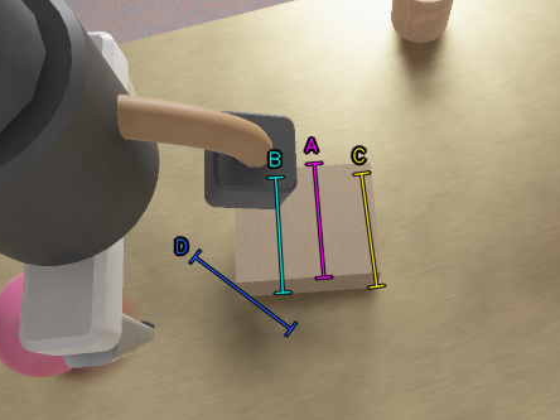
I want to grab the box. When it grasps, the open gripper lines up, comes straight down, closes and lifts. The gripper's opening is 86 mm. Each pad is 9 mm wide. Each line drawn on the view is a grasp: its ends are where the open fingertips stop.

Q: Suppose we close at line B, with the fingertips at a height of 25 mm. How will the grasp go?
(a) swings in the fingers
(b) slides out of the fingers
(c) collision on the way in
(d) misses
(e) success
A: e
